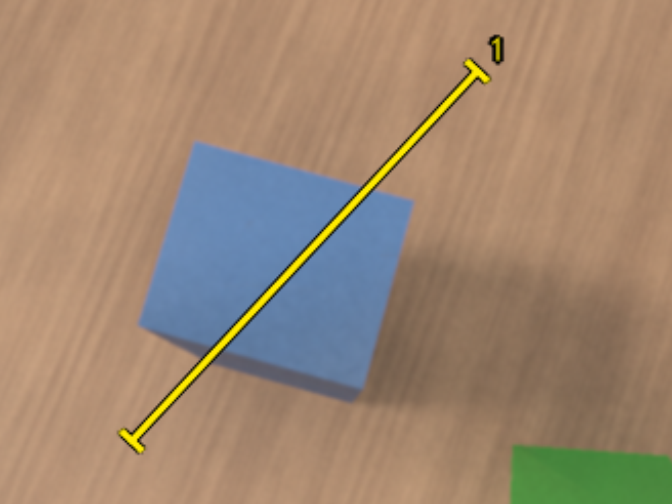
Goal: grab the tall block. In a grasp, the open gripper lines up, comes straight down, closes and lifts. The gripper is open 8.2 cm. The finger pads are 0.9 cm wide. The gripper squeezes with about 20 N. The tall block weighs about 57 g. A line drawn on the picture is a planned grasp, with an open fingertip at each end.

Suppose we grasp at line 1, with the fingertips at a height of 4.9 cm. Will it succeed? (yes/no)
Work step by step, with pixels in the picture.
Open fingertips: (131, 440) and (477, 71)
Way in: clear.
The fingers overlap it by 3.4 cm from their tips.
Width at the pads: 3.4 cm
Once gripped, the pads press on it head-on.
Weight: about 57 g
Center of mass: (289, 300), 0.2 cm horizontally from the middle of where it's gripped
The pads can hold that.
Answer: yes
